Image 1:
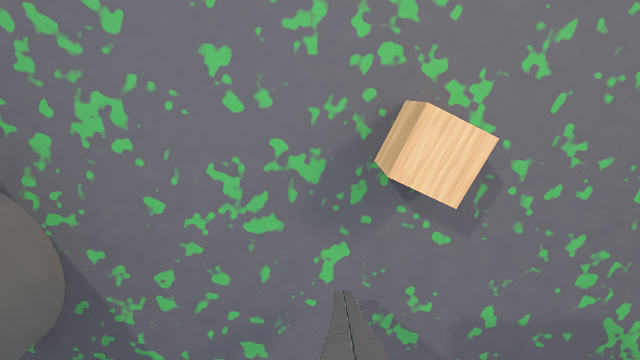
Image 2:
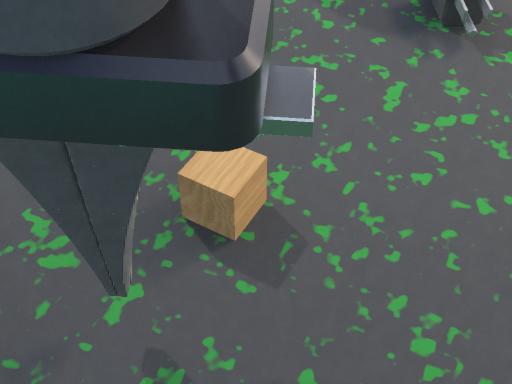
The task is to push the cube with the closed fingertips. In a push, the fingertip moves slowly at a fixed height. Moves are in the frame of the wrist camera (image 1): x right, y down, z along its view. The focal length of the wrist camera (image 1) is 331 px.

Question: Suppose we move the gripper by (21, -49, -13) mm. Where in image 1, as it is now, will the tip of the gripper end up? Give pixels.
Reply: (407, 167)

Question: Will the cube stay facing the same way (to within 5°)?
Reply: No
